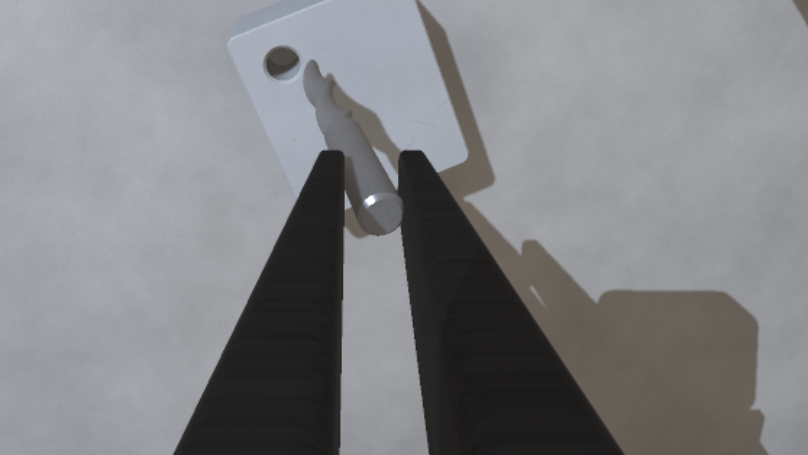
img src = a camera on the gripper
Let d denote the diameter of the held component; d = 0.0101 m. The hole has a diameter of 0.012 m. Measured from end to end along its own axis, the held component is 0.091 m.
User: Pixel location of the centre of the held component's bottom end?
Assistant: (313, 73)
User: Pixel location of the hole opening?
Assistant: (283, 65)
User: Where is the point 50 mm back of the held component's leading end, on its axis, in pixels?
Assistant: (342, 134)
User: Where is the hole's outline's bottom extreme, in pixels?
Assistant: (283, 81)
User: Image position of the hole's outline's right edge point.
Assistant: (300, 64)
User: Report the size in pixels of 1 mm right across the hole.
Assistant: 2.9
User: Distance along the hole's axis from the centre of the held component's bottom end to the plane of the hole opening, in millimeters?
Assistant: Hard to tell from nearly end-on: roughly 0 to 19 mm. A side view would settle it.
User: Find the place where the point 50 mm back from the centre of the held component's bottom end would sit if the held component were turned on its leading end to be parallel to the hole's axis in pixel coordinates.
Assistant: (324, 124)
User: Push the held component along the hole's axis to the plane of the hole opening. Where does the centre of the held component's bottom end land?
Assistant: (311, 65)
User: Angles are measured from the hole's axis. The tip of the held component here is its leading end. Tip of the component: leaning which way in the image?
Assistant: Left
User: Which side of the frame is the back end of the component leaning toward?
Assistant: Right
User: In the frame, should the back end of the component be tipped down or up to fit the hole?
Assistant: up
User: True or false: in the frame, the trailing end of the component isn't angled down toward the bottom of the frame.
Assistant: False
